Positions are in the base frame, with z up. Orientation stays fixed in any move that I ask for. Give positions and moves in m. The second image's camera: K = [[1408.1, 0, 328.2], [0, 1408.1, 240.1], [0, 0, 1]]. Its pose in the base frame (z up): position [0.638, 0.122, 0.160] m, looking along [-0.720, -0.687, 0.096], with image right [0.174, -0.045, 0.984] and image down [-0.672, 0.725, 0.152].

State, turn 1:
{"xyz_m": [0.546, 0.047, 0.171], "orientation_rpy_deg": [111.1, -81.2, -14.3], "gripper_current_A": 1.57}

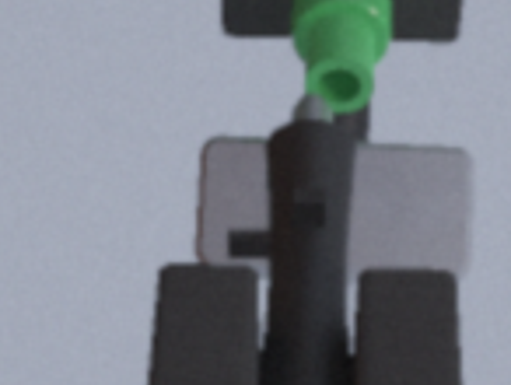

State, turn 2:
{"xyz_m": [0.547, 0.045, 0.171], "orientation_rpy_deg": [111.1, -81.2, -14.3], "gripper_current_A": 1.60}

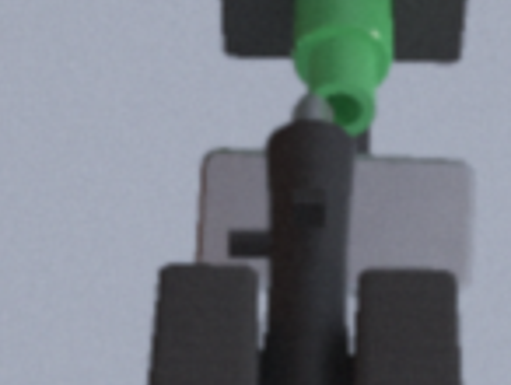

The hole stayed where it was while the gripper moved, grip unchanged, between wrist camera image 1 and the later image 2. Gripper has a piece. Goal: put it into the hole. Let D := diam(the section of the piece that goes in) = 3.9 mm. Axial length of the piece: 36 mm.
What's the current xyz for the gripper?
[0.547, 0.045, 0.171]

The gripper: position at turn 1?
[0.546, 0.047, 0.171]

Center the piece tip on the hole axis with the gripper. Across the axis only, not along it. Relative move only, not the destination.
[-0.001, 0.000, 0.003]
